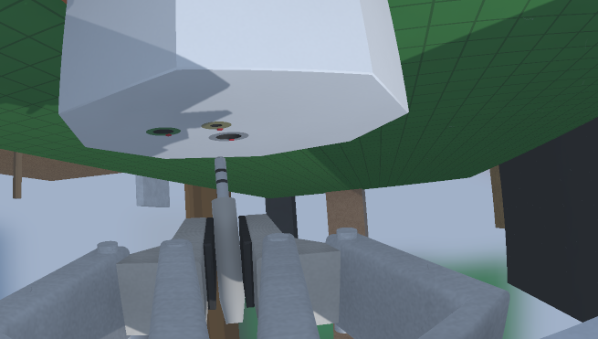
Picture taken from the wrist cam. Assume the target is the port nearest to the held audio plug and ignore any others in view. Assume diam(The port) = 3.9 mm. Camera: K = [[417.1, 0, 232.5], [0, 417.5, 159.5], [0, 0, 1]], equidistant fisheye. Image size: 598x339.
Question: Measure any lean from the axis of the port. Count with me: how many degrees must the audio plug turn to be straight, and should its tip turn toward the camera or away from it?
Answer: 14 degrees, toward the camera.
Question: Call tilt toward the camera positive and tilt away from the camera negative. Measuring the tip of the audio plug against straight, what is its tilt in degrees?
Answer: -14°
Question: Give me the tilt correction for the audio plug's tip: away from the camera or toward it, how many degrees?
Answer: Toward the camera, 14°
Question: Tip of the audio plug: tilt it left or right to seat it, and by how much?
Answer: Right by 2°
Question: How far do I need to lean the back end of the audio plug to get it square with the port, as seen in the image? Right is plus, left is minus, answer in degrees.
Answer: -2°
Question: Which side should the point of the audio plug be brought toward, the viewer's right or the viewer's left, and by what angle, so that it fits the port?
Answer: The viewer's right, 2°
